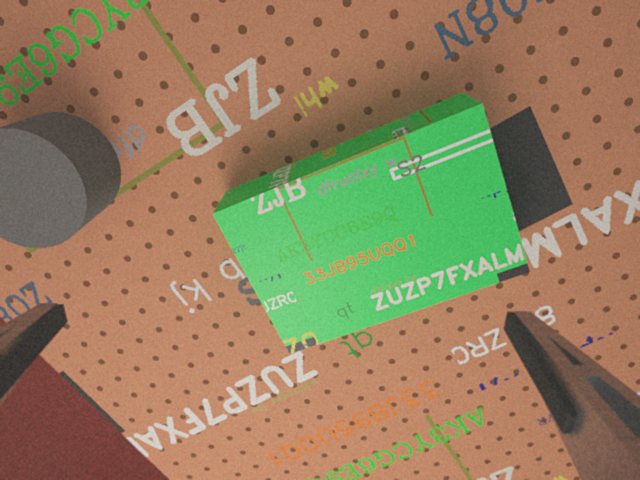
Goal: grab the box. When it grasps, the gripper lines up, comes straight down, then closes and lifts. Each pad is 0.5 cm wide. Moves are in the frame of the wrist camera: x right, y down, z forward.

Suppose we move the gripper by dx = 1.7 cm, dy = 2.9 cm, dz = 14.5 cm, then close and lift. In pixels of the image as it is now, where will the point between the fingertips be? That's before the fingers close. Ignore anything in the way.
[335, 327]

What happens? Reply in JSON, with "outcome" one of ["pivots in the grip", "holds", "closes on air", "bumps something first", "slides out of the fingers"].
{"outcome": "closes on air"}

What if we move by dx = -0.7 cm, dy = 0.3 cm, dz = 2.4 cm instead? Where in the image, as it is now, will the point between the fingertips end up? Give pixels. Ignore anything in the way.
[266, 312]

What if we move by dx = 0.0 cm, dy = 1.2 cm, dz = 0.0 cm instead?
[284, 362]

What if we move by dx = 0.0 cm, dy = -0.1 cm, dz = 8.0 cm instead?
[298, 284]

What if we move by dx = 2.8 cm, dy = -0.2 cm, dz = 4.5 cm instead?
[375, 288]

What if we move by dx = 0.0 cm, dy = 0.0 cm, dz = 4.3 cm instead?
[293, 296]

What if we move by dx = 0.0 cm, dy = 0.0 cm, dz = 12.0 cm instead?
[302, 278]
